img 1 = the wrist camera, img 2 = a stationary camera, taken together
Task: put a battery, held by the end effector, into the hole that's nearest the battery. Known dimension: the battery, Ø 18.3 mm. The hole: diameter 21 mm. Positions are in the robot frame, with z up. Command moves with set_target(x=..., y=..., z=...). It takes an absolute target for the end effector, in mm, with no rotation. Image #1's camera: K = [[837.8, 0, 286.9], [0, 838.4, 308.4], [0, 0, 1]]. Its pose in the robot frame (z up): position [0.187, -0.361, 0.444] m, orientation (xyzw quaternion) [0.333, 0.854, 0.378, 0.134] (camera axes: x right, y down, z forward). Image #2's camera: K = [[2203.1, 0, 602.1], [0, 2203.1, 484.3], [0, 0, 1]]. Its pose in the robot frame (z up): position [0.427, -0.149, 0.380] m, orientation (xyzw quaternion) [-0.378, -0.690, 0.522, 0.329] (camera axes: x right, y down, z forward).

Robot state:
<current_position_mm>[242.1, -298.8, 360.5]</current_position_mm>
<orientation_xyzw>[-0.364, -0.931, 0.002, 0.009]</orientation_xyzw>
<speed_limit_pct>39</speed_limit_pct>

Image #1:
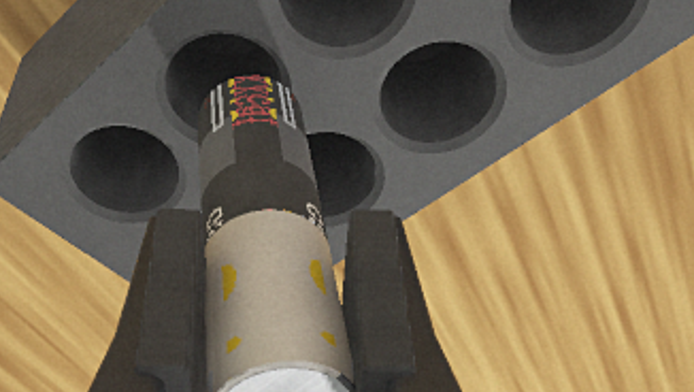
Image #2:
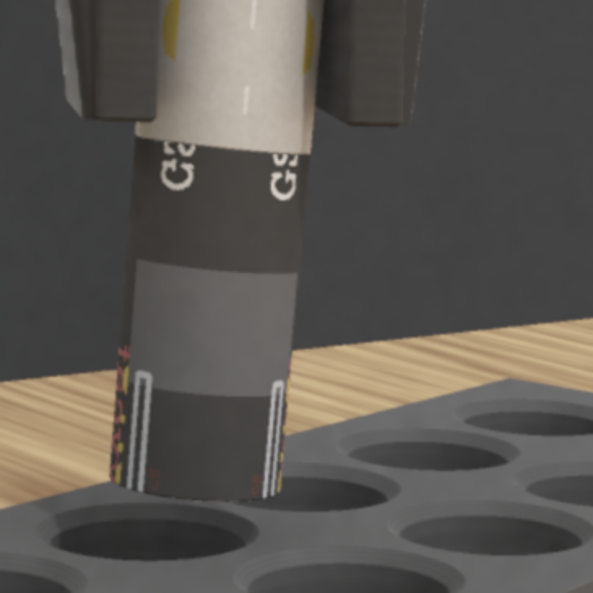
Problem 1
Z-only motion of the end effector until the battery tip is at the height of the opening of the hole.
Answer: set_target(x=242.1, y=-298.8, z=354.9)
